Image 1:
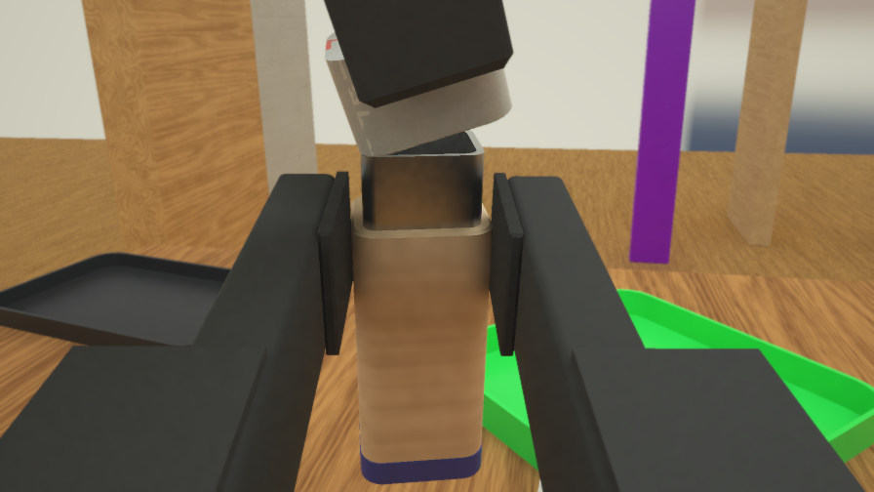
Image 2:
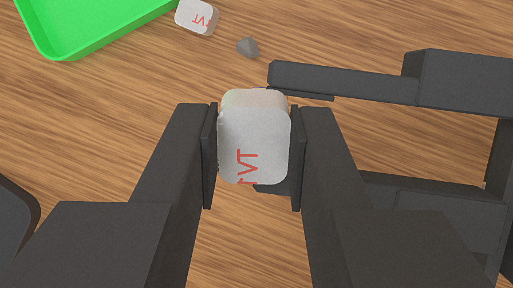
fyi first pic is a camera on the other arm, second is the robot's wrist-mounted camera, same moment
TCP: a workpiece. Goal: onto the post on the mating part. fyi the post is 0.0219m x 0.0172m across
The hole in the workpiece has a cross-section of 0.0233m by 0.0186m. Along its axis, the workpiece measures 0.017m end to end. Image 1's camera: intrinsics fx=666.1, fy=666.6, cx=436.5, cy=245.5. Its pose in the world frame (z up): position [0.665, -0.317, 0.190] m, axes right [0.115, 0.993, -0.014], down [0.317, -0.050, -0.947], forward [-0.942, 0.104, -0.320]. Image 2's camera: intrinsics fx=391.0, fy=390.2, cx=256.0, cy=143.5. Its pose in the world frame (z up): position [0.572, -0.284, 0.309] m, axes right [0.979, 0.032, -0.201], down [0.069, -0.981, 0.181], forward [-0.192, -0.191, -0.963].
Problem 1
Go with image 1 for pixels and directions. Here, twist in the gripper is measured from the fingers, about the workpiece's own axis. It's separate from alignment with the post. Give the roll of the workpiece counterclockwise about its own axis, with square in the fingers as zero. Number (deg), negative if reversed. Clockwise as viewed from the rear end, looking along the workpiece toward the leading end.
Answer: 0
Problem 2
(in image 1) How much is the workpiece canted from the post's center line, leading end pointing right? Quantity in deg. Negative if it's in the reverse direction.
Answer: 16
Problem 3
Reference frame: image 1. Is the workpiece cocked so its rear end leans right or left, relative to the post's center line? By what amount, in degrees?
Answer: Left, 16°
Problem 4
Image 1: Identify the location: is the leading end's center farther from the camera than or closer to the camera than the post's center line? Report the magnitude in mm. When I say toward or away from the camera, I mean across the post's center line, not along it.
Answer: Farther, 0.2 mm
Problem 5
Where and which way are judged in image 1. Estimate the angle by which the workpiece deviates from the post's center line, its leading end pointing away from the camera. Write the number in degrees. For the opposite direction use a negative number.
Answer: 7
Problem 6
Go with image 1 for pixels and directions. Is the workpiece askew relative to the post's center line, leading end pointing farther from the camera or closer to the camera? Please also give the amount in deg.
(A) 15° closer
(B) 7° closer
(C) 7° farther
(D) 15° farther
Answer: C
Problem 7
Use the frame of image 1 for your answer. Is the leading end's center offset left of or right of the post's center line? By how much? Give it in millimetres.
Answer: Right, 2.1 mm
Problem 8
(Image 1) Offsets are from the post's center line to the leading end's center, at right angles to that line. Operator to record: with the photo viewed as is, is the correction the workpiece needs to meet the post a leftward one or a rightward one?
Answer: Leftward
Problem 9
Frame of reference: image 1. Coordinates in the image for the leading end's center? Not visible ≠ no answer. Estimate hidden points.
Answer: (431, 116)
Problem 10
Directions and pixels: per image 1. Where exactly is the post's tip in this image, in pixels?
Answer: (419, 142)
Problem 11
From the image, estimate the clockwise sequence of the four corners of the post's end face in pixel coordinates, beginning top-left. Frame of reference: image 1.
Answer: (359, 130), (471, 128), (486, 154), (360, 157)
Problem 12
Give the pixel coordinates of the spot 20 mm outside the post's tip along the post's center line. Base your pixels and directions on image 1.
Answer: (420, 28)
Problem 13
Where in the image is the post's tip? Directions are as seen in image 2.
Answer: (254, 129)
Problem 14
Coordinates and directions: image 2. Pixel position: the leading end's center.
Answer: (253, 125)
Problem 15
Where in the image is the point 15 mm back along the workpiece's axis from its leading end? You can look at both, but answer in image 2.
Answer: (253, 144)
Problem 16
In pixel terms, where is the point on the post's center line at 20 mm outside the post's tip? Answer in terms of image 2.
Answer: (249, 138)
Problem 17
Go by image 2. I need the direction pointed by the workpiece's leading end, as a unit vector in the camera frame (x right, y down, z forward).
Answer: [0.01, -0.45, 0.89]
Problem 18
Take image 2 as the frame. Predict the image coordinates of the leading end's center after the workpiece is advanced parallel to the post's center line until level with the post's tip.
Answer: (255, 123)
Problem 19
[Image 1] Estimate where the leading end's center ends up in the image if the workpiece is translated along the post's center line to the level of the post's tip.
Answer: (431, 141)
